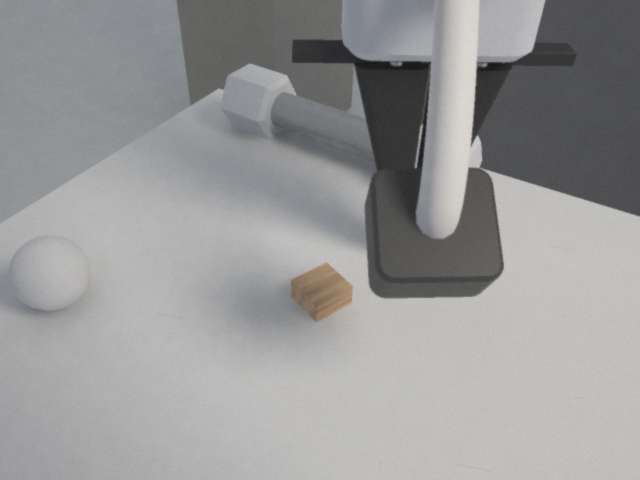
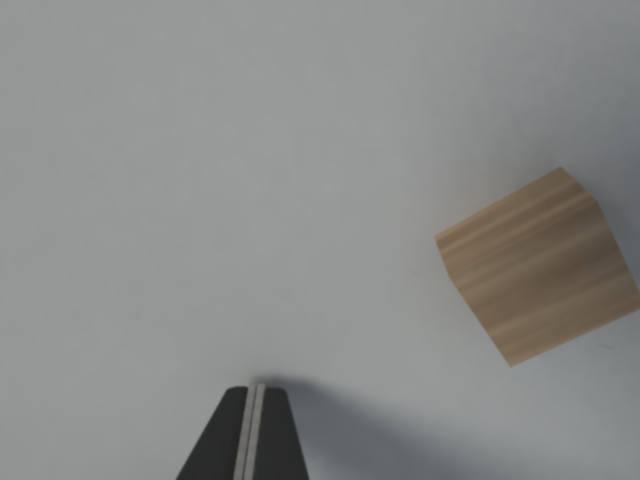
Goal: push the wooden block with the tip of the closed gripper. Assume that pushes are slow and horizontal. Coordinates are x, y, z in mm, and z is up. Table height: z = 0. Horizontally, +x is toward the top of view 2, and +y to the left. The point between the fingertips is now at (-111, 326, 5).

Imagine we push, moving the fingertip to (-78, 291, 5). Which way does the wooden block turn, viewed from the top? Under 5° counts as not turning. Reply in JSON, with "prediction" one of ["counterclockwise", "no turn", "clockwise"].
{"prediction": "clockwise"}
